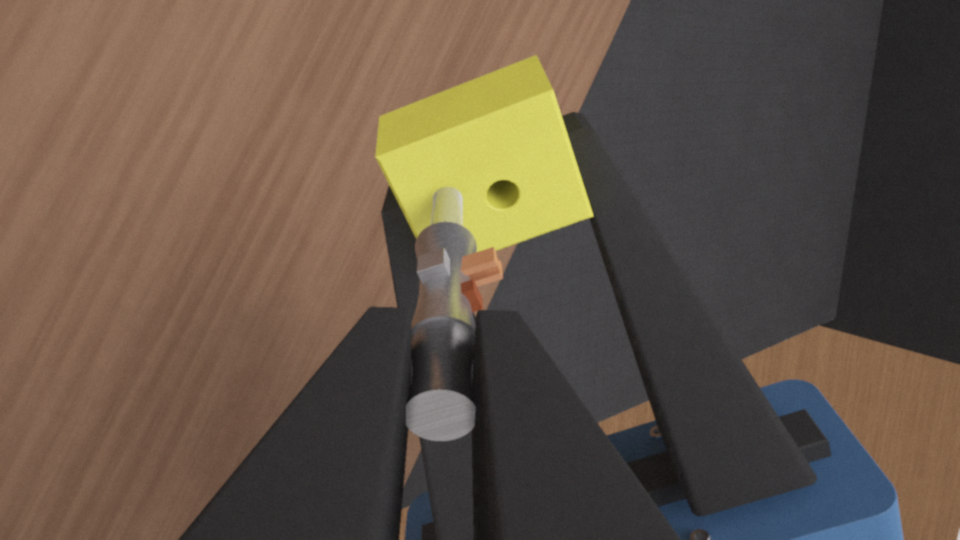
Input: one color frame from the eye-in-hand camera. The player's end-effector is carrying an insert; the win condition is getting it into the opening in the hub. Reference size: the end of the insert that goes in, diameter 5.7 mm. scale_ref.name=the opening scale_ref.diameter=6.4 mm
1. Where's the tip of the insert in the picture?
(447, 198)

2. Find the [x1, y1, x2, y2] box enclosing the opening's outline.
[486, 180, 519, 209]

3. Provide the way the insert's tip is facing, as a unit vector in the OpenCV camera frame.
[-0.02, -0.58, 0.81]

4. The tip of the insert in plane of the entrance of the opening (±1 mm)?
yes

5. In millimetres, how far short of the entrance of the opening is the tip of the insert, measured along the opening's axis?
0.3 mm

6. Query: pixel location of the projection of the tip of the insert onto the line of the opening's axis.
(503, 196)

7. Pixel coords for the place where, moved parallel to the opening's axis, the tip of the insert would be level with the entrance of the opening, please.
(447, 198)

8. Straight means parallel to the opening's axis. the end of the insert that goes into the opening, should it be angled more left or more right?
left

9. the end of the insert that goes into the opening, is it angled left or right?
right

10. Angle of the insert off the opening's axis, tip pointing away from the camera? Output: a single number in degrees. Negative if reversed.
-0.8
